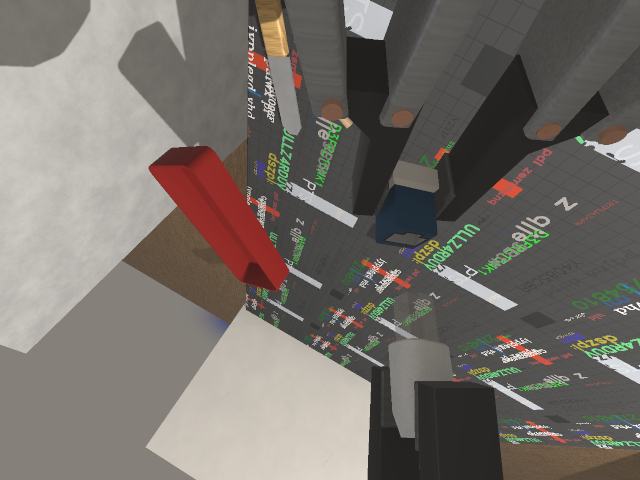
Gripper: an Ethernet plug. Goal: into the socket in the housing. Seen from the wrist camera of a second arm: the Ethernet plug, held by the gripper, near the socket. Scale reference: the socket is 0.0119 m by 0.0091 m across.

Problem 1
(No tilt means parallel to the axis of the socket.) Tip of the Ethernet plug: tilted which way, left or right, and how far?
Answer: 2.7° to the left

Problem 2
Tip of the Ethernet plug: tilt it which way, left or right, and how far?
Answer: 2.7° to the right

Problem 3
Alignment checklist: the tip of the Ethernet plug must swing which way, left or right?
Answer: right

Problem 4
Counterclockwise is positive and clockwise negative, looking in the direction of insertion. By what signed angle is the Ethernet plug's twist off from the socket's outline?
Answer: -13.2°

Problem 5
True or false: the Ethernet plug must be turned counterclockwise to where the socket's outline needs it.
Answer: True

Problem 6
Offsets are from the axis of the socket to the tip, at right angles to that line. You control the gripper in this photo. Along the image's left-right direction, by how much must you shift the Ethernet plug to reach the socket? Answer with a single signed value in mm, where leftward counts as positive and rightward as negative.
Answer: +1.5 mm

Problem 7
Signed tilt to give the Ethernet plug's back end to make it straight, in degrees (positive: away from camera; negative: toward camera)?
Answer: +8.9°

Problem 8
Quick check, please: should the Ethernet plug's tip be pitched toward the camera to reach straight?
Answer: Yes

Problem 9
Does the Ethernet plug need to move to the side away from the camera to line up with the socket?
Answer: No

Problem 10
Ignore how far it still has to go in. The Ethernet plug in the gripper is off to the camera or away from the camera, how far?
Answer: Away from the camera, 5.3 mm.
